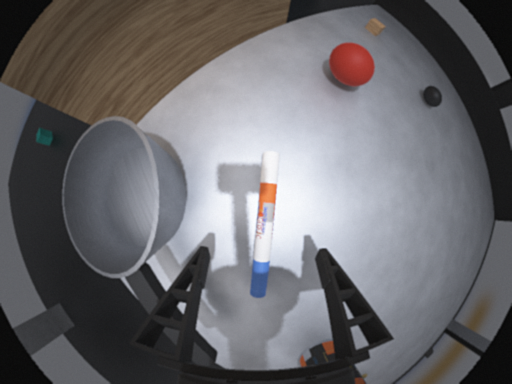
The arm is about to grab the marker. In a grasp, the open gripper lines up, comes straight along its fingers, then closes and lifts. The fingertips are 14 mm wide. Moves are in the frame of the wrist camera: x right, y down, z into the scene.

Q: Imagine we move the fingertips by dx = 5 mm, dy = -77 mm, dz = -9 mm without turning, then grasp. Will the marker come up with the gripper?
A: No

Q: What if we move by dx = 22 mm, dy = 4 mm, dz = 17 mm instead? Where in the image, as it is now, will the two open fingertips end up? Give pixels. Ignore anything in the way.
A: (239, 250) and (332, 248)

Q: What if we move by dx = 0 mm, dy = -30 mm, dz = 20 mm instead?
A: (214, 211) and (311, 214)
